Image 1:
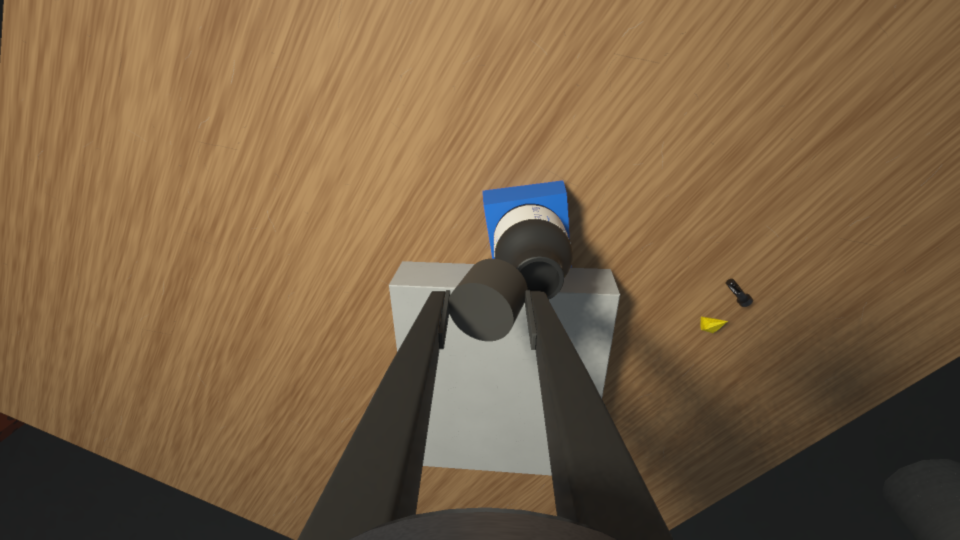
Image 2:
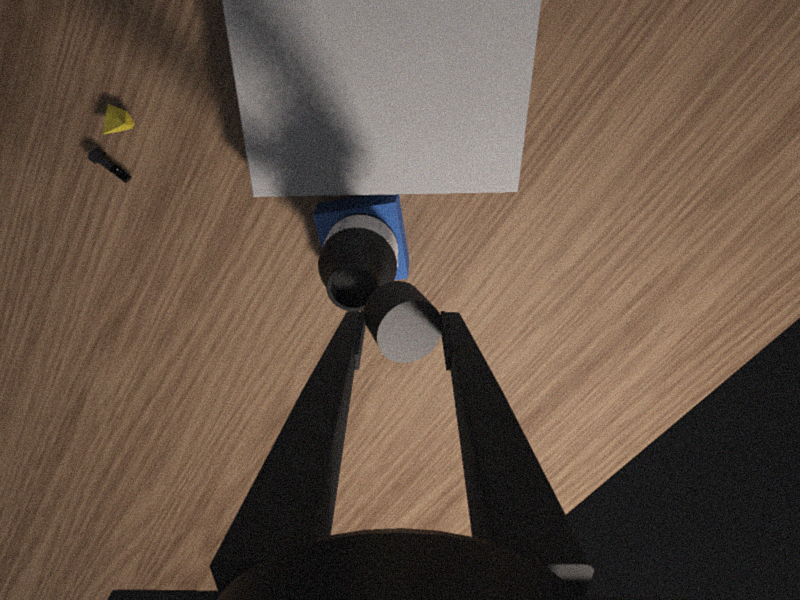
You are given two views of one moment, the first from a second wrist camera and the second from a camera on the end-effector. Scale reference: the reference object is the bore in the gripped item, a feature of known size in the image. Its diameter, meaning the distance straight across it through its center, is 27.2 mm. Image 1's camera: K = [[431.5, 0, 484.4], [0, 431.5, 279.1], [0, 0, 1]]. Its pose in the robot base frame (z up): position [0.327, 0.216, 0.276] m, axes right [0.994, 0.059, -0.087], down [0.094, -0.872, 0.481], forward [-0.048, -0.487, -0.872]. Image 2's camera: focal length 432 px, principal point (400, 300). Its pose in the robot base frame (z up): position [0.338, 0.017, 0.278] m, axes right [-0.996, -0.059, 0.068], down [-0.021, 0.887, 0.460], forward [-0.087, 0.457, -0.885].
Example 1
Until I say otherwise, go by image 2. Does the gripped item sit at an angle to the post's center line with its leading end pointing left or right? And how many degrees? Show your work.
Leading end at (393, 310)
20 mm back along its center line: (408, 329)
If it were straight, that would be at (392, 333)
The difference has a component of 15.0 px right
At about 2.31 px/mm, that's 15.0 / 2.31 = 6.5 mm
Its rear end leans asin(6.5 / 20) = 19° that way, so its leading end points left
Answer: 19° left
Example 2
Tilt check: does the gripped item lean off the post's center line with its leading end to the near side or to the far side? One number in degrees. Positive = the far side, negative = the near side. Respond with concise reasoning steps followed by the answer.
Leading end at (393, 310)
20 mm back along its center line: (408, 329)
If it were straight, that would be at (392, 333)
The difference has a component of 4.1 px to the near side
At about 1.97 px/mm, that's 4.1 / 1.97 = 2.1 mm
Its rear end leans asin(2.1 / 20) = 6° that way, so its leading end points to the far side
Answer: +6
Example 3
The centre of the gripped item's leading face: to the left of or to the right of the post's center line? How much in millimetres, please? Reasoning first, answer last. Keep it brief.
Leading end at (393, 310), post at (352, 289)
Gap along the axis ≈ 13.8 mm
Pushed straight on, it lands at (394, 296)
Its miss has a component of 42.9 px right
Scale that way ≈ 2.01 px/mm
Offset = 42.9 / 2.01 = 21.3 mm
Answer: 21.3 mm right
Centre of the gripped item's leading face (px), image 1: (497, 286)
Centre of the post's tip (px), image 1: (538, 280)
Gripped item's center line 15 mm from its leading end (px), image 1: (486, 303)
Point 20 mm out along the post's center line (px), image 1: (542, 301)
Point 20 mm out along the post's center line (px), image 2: (347, 309)
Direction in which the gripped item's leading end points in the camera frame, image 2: [-0.33, -0.40, 0.86]
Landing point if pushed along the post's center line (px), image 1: (496, 273)
